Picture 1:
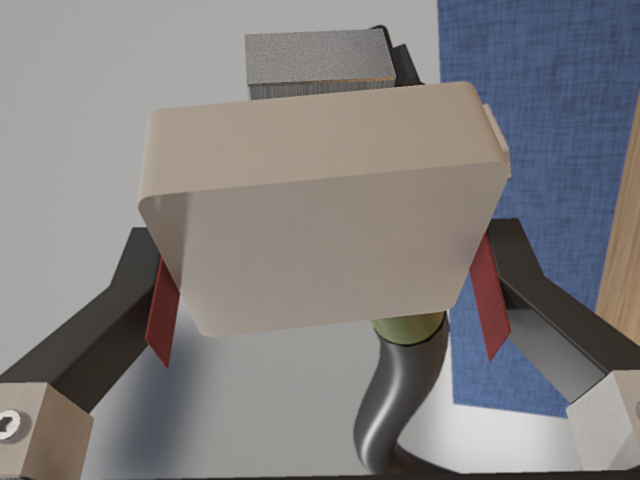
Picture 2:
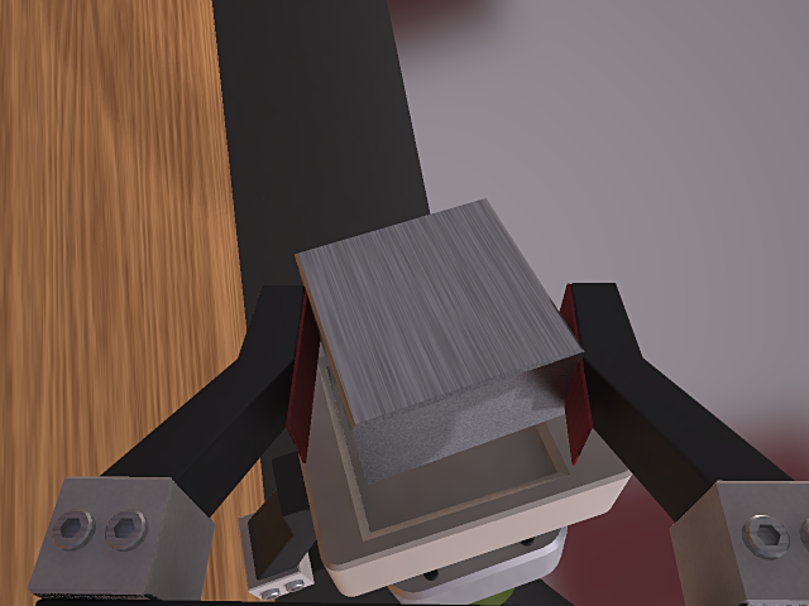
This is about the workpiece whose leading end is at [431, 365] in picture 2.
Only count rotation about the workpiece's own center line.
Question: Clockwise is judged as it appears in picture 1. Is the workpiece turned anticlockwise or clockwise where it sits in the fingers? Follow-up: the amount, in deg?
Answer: 21° clockwise
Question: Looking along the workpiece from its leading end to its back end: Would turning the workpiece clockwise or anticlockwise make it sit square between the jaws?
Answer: Anticlockwise
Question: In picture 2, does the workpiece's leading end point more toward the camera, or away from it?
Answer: Away
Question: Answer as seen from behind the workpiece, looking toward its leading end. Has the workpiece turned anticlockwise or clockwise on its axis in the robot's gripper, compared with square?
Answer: Anticlockwise
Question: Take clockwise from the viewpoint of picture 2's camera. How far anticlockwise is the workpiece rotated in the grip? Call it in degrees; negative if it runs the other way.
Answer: 21
